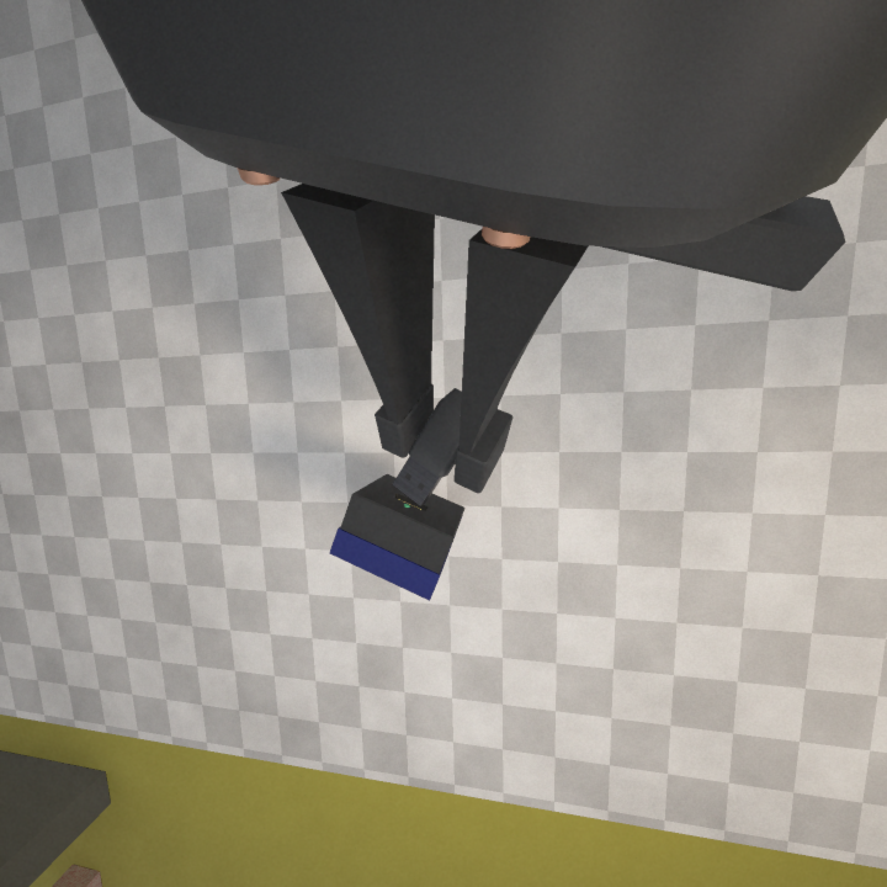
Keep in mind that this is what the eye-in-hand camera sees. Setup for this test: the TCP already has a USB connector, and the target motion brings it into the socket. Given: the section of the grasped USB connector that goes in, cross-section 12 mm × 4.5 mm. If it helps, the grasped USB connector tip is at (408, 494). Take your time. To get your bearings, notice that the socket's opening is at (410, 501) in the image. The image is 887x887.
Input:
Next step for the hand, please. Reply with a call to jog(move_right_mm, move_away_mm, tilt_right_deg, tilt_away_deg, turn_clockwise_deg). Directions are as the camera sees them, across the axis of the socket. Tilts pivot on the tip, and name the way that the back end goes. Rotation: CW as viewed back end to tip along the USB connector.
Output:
jog(1.7, 9.8, -11, 2, -9)
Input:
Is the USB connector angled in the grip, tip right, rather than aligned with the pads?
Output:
No
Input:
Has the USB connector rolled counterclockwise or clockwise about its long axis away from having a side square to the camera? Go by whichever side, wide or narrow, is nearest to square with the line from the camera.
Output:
Clockwise
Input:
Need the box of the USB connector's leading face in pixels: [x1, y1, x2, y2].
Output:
[391, 482, 425, 506]
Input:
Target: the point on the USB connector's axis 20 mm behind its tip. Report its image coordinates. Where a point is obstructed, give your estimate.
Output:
(440, 444)
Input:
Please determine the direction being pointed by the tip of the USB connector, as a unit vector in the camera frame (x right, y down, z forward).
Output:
[-0.53, 0.83, 0.19]
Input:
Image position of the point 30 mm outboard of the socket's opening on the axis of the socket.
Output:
(440, 424)
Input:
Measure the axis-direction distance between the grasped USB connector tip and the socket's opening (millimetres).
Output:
5.9
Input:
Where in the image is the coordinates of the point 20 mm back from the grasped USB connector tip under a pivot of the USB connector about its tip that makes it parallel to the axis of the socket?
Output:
(429, 438)
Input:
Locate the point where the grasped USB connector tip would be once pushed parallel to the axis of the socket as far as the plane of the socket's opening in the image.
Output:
(402, 510)
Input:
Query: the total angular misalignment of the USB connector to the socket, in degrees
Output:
11
